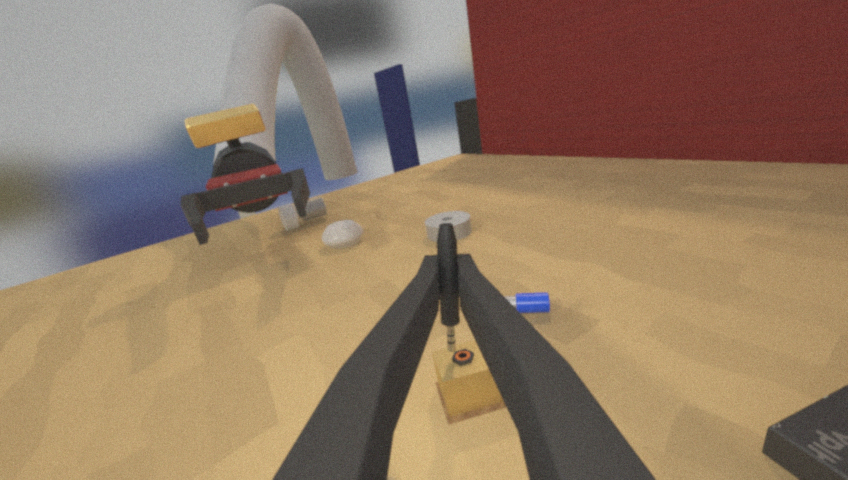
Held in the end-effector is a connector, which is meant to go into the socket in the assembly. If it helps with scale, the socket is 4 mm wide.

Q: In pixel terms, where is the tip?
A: (451, 350)
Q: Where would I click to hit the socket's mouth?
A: (462, 355)
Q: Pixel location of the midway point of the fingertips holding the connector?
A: (448, 271)
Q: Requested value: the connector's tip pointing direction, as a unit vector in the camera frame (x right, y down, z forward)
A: [0.06, 0.95, 0.30]
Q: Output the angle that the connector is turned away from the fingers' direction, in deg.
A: 90°
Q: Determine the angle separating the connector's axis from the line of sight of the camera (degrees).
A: 55°
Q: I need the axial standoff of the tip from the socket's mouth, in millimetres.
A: 3 mm
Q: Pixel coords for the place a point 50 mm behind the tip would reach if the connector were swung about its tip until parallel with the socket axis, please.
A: (430, 240)
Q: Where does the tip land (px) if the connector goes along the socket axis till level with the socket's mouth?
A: (452, 356)
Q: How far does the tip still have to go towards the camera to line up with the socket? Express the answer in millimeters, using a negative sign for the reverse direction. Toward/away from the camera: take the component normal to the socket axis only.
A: 1
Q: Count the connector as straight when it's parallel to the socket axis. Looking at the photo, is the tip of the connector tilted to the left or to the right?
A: To the left.
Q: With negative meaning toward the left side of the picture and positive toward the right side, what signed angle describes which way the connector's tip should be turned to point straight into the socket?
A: +7°
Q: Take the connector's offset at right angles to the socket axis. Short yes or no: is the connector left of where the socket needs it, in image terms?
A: Yes
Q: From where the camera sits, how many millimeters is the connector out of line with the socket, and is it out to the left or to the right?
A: 4 mm, to the left
